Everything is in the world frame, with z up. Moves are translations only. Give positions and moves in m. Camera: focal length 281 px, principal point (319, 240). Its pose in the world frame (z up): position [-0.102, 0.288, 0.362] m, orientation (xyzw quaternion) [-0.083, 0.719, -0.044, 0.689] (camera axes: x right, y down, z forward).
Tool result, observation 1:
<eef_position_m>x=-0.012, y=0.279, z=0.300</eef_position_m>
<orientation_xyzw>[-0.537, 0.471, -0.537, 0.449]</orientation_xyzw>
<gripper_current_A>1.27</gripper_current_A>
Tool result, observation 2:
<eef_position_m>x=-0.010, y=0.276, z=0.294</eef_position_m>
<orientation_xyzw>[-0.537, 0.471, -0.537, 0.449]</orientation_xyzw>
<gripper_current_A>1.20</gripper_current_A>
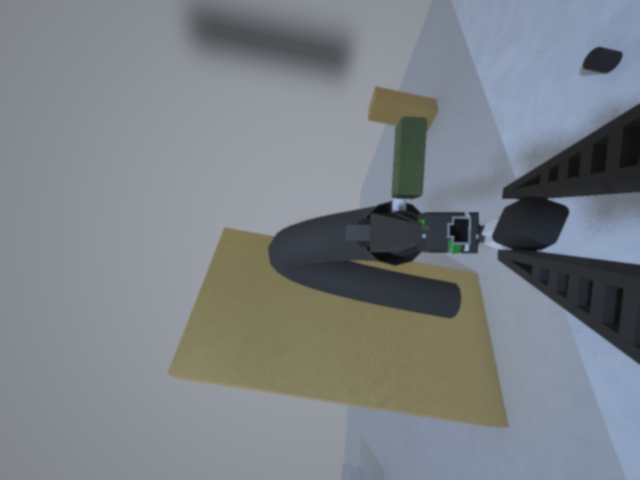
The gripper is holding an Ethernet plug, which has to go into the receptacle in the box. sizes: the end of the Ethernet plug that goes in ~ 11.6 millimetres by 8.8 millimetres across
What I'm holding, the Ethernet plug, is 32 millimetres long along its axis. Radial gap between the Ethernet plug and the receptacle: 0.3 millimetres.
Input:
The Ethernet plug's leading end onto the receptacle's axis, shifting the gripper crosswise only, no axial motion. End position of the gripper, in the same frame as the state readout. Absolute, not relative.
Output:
x=-0.009, y=0.275, z=0.297

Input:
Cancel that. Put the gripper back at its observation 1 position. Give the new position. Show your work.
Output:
Now at x=-0.010, y=0.276, z=0.294
Move by x=-0.002, y=0.003, z=0.006
x: -0.010 - 0.002 = -0.012
y: 0.276 + 0.003 = 0.279
z: 0.294 + 0.006 = 0.300
Answer: x=-0.012, y=0.279, z=0.300

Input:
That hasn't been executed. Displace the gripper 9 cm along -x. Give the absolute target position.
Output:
x=-0.100, y=0.276, z=0.294
